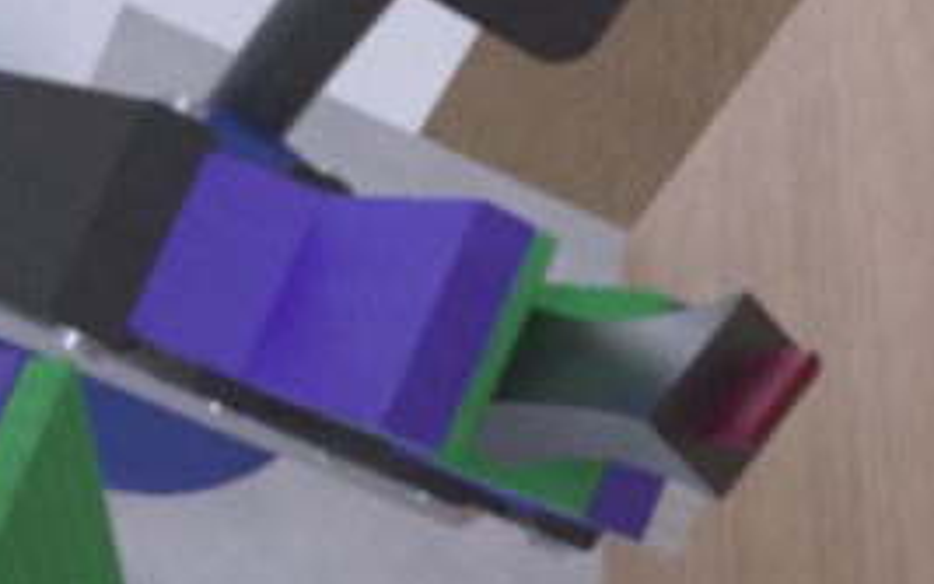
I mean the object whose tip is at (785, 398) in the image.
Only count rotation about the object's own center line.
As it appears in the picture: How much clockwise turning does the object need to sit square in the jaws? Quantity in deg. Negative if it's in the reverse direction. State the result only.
-19
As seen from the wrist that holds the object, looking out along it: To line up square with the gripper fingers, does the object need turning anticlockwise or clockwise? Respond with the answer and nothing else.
clockwise
